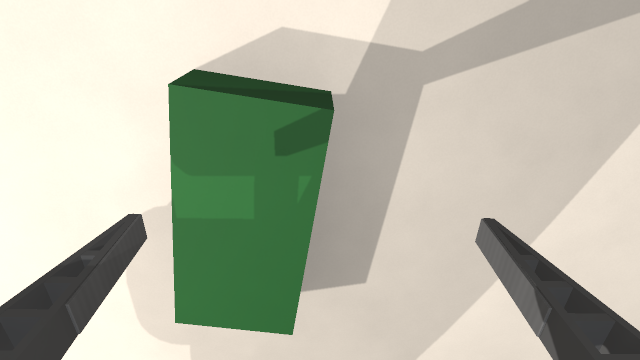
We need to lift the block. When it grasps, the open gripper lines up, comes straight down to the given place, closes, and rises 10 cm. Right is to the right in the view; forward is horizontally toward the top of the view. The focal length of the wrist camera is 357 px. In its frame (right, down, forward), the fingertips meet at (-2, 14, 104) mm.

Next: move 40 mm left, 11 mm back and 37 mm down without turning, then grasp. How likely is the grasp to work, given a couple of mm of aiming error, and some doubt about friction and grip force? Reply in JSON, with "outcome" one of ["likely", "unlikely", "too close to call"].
{"outcome": "likely"}

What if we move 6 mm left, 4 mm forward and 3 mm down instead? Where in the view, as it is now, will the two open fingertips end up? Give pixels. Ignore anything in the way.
(127, 208) and (456, 212)

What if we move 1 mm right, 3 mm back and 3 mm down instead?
(154, 228) and (476, 232)

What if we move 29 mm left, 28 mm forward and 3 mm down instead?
(13, 131) and (383, 137)
